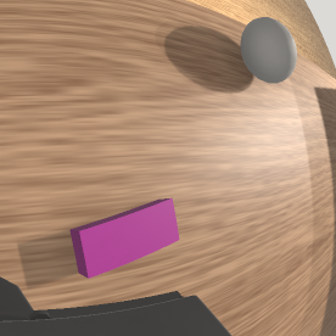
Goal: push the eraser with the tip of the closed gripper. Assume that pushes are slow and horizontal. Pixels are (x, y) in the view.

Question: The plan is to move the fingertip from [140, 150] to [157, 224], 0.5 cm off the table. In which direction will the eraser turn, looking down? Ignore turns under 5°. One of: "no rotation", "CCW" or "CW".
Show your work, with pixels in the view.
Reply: In the view, it goes mostly down.
The center of mass is at [128, 235].
The push's line passes right of the center of mass.
Pushing down, right of the center of mass, turns it clockwise.
Answer: CW
